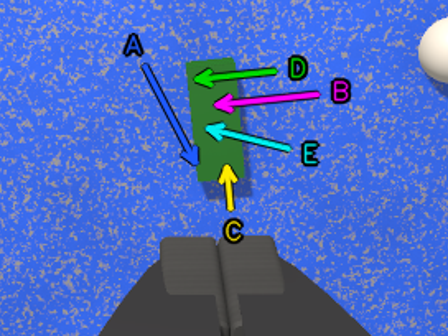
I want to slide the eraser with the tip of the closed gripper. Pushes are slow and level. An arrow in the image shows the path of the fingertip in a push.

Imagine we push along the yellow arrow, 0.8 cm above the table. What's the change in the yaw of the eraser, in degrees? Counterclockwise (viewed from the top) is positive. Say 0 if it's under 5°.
0
